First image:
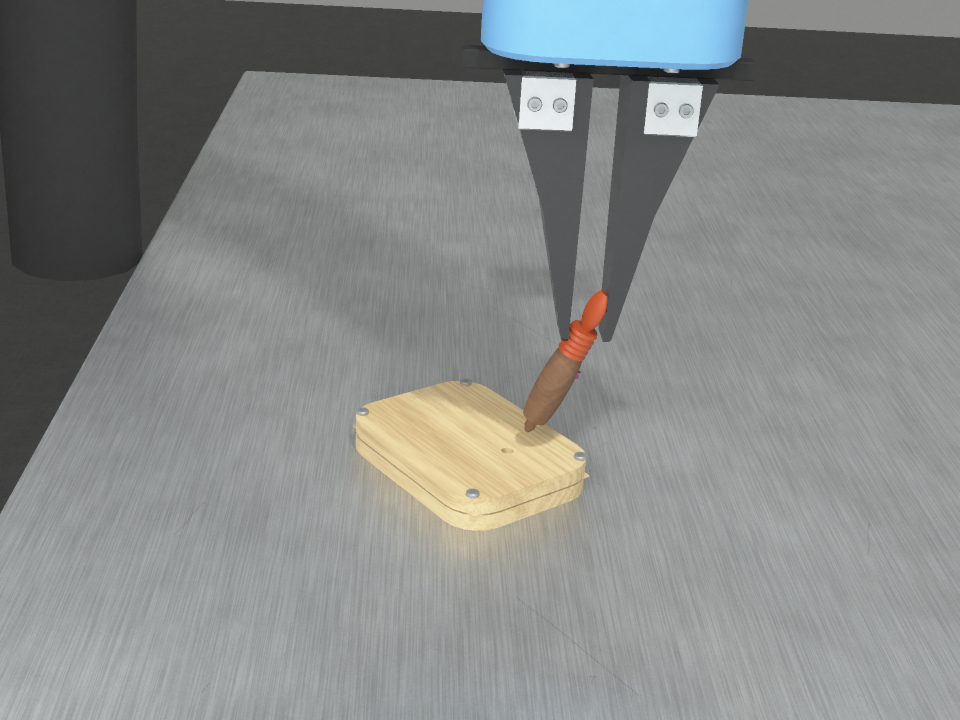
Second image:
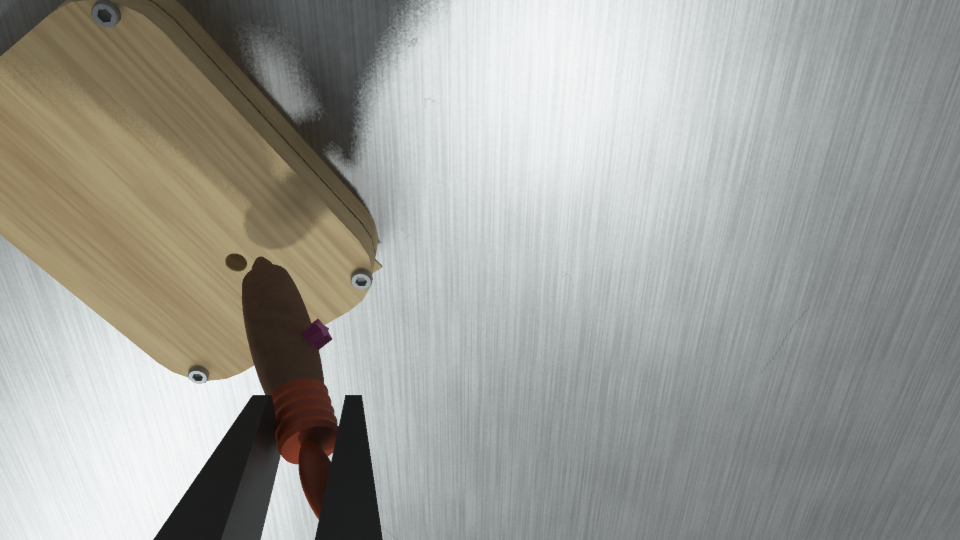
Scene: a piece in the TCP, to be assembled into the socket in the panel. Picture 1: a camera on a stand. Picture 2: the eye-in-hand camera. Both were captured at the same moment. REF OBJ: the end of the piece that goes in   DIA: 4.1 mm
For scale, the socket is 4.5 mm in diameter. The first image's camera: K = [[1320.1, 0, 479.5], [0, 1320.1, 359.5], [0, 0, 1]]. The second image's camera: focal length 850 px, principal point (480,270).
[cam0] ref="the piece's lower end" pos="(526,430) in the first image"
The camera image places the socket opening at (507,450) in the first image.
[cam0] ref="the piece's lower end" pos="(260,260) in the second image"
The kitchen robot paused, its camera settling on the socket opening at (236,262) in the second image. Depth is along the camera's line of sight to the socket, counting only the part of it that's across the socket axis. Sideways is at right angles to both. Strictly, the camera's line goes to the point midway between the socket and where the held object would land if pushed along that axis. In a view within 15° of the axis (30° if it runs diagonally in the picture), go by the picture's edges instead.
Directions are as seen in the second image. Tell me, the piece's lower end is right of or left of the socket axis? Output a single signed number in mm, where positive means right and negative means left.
4

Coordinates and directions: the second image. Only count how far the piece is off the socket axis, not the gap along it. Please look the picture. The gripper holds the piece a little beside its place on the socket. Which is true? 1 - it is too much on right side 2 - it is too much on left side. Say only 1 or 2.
1

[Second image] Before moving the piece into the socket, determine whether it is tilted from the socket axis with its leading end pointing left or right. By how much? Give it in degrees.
Left, 22°

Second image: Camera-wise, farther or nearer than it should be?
Nearer
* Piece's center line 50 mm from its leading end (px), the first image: (588,322)
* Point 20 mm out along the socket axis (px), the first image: (511,401)
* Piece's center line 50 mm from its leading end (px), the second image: (314,458)
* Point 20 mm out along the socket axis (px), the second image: (211,323)
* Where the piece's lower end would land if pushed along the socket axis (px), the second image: (266,243)
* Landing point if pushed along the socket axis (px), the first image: (525,444)

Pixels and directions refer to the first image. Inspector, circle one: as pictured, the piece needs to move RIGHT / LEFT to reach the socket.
Left

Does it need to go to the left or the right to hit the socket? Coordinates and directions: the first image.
left

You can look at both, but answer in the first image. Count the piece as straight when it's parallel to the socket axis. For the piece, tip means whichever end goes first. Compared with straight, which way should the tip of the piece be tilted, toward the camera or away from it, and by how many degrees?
Toward the camera, 5°

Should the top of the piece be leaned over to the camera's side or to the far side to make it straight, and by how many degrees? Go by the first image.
To the far side, 5 degrees.
